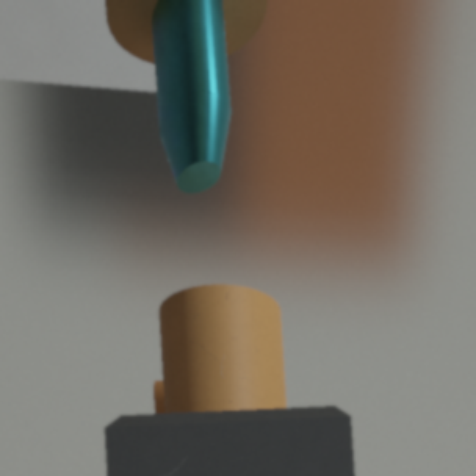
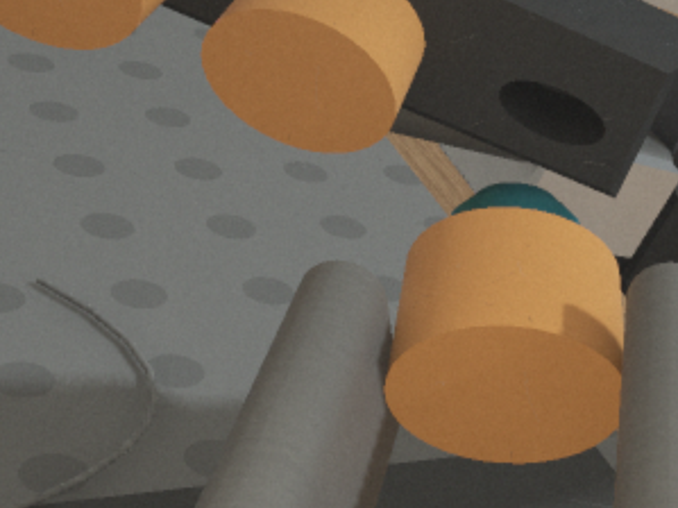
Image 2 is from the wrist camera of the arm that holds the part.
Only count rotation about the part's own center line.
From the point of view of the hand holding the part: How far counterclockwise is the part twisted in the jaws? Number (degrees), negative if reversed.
-7.5

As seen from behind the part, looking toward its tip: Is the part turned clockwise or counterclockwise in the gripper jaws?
Clockwise
